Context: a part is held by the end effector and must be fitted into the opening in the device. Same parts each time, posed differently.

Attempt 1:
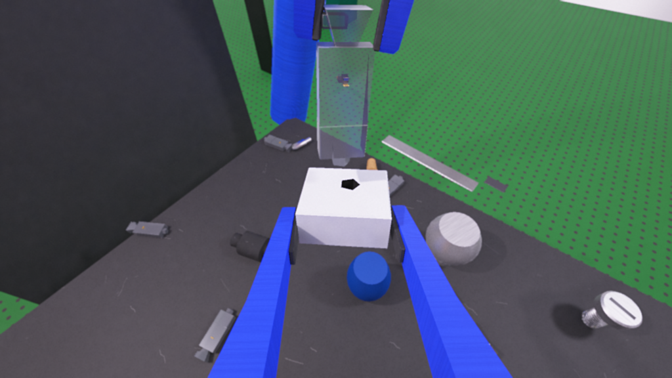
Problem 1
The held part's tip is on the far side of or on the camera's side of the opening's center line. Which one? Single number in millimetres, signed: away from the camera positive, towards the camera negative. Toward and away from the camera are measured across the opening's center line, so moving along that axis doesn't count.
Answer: +2.2

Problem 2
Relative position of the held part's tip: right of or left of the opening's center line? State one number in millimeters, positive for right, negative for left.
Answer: -4.4

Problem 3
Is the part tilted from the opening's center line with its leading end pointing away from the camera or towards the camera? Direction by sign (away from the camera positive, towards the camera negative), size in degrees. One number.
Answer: +1

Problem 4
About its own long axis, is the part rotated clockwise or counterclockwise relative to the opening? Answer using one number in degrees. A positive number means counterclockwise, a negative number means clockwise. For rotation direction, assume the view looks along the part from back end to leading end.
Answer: +13
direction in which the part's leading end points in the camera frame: [-0.03, 0.78, 0.63]

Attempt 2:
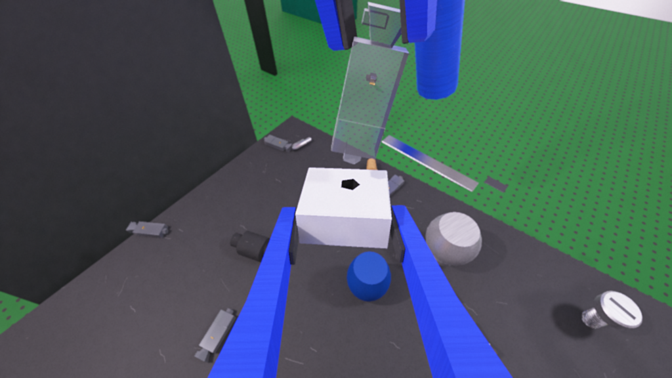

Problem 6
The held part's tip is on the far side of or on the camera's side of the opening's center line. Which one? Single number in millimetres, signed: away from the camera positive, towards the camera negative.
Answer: +3.8

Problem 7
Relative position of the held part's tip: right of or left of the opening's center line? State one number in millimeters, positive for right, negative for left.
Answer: +0.2

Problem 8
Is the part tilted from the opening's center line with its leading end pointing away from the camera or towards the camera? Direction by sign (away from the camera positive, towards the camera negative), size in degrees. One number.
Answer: 0

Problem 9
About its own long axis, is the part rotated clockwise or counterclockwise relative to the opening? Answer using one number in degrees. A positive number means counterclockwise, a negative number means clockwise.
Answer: +2
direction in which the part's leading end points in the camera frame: [-0.19, 0.77, 0.61]

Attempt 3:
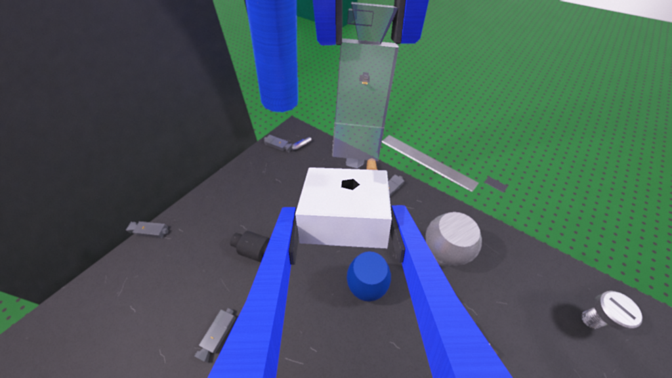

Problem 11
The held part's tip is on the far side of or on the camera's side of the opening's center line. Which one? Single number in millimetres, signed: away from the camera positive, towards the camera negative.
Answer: -0.1

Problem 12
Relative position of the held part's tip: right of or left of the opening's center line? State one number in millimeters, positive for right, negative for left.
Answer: +1.6

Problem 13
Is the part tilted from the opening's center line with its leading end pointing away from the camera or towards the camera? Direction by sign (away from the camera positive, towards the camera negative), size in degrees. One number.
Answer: -2

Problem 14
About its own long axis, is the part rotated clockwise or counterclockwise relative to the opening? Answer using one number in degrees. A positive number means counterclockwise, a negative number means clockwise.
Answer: +1
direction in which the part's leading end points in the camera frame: [-0.07, 0.81, 0.58]

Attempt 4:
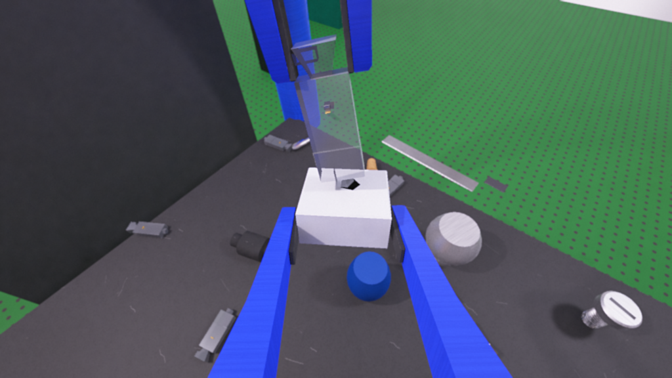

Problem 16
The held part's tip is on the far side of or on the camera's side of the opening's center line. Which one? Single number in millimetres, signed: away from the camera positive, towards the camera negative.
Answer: -2.1

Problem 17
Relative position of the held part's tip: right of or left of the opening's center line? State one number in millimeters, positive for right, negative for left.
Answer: -2.3

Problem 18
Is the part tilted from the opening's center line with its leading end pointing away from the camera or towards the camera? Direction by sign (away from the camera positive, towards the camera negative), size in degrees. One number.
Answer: -1

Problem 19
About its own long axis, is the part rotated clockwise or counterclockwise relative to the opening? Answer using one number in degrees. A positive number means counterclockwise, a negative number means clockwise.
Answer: +3
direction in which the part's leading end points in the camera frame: [0.19, 0.79, 0.58]
